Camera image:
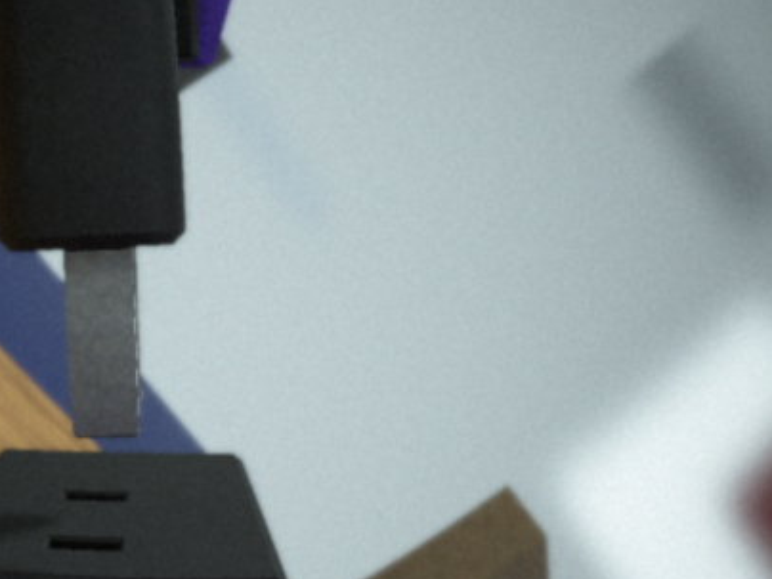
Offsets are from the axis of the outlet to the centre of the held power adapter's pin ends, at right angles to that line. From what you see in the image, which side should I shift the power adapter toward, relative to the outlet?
The left
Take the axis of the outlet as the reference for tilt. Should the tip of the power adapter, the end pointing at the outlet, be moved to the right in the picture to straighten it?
No
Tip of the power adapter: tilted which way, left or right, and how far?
2.5° to the right
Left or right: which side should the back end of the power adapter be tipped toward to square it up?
Right
